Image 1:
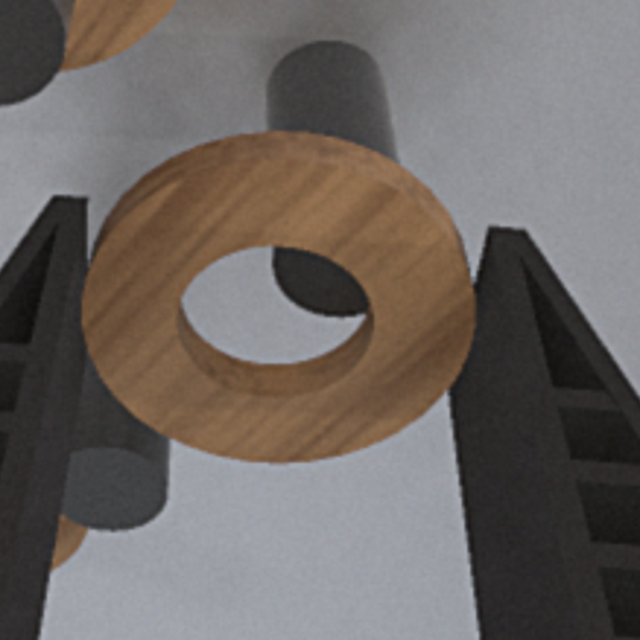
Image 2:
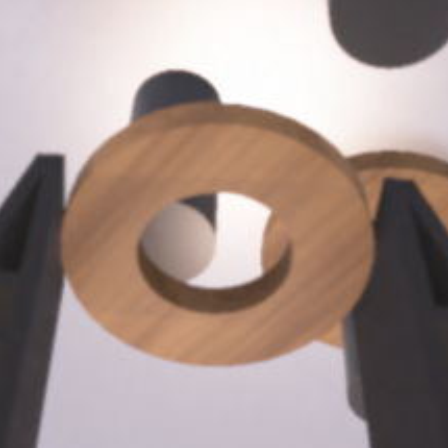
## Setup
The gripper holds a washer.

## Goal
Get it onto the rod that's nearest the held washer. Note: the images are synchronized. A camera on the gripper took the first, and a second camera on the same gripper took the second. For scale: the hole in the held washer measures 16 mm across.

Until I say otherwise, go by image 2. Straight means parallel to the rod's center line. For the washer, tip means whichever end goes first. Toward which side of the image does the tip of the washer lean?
Left

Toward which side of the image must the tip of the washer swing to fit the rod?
Right

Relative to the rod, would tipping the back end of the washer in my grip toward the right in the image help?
No

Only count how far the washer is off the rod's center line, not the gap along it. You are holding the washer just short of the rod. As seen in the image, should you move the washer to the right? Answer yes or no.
No

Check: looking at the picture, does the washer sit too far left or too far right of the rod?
Too far right

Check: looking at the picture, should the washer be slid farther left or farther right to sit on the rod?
Farther left

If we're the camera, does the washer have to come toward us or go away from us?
away from us

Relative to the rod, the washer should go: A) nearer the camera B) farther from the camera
B
